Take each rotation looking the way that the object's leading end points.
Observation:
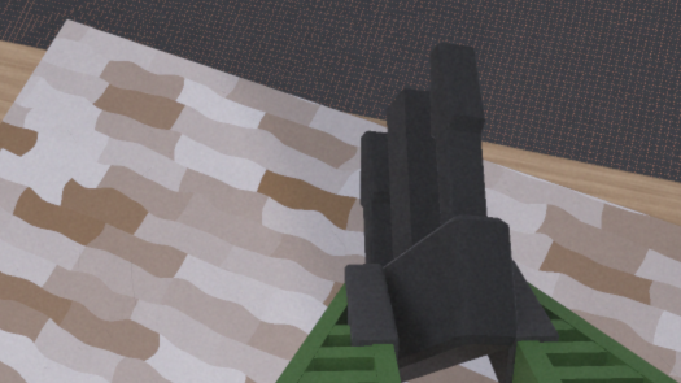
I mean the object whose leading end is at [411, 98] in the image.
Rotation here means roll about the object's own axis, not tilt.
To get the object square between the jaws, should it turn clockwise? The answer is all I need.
no
